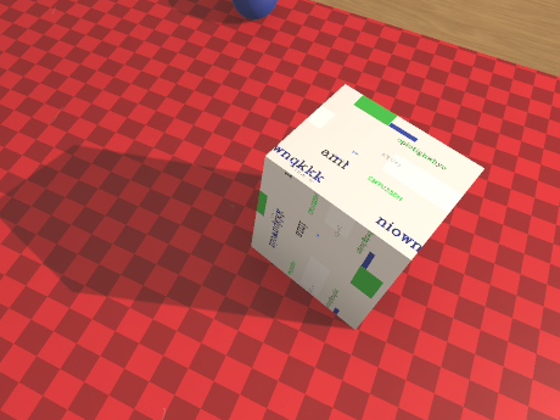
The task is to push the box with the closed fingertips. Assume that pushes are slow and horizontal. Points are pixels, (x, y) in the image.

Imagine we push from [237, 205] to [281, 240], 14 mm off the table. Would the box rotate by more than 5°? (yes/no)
yes

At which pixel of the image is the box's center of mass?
[350, 213]
